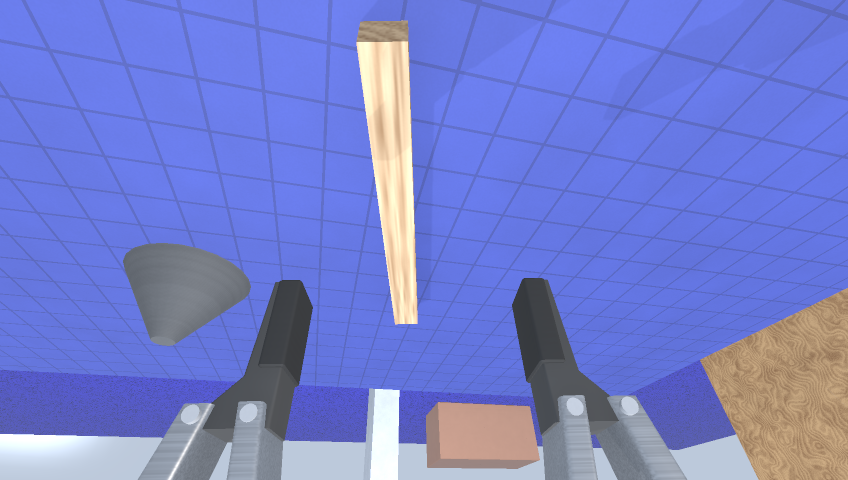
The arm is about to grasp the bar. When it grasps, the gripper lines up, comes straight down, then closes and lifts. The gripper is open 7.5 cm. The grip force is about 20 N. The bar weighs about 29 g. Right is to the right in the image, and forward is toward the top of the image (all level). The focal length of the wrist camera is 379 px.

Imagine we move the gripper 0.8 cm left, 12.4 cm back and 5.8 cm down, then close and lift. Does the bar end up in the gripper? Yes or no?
Yes
